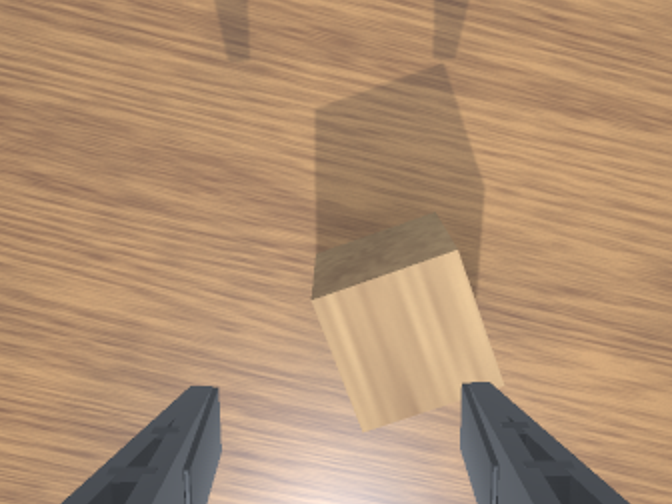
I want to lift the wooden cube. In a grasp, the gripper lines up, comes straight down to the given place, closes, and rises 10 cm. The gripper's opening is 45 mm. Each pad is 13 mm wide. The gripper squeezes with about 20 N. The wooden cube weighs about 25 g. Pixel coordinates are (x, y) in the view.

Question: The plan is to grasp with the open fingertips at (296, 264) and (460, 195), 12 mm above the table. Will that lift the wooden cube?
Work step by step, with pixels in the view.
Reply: Way in: clear.
The fingers overlap it by 22 mm from their tips.
Width at the pads: 34 mm
Once gripped, the pads press on it head-on.
Weight: about 25 g
Center of mass: (401, 314), 17 mm horizontally from the middle of where it's gripped
The pads can hold that.
Answer: Yes
